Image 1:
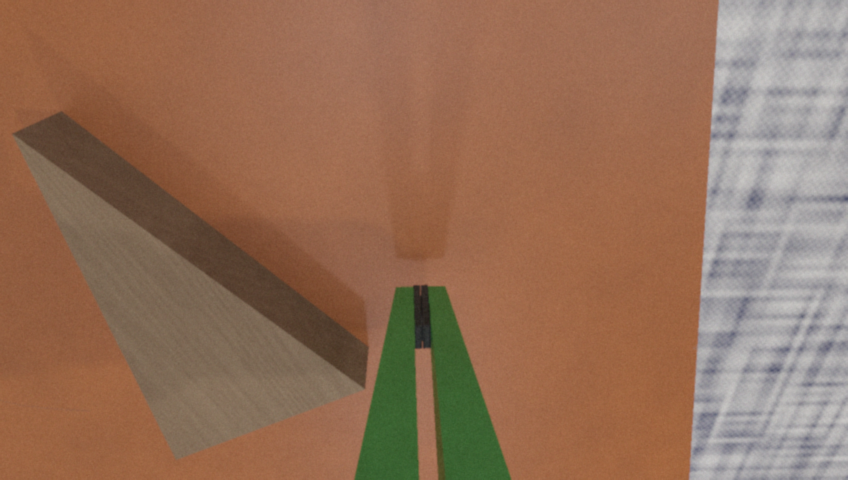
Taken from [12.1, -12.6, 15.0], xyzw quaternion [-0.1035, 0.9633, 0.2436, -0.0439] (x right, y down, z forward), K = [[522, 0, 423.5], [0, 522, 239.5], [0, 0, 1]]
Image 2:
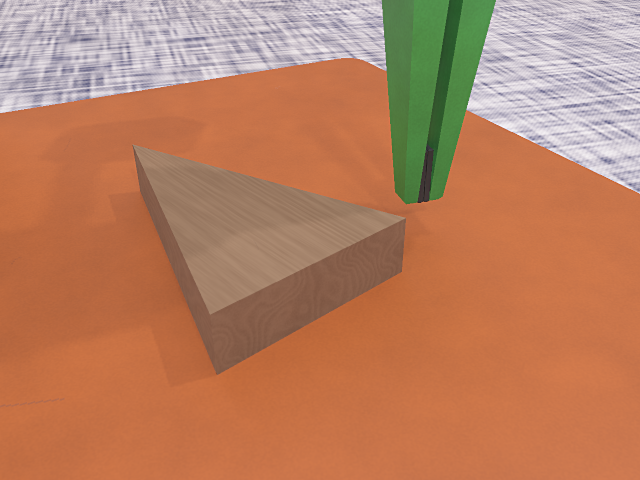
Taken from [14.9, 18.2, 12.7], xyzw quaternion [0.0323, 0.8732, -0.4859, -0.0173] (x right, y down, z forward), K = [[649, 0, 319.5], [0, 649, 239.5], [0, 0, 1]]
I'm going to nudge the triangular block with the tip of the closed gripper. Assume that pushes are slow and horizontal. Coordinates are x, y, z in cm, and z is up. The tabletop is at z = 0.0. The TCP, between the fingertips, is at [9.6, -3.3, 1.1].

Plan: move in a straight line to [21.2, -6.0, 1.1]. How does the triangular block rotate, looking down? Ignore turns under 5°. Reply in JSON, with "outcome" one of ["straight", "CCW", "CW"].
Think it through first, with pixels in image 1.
The push goes from [420, 295] to [22, 142].
In image 1, it goes mostly left.
The center of mass is at [210, 327].
The push's line passes above the center of mass.
Pushing left, above the center of mass, turns it counterclockwise.
Answer: {"outcome": "CCW"}

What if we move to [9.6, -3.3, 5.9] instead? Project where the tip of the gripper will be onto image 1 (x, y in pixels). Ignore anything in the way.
[428, 408]

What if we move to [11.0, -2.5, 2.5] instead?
[370, 337]
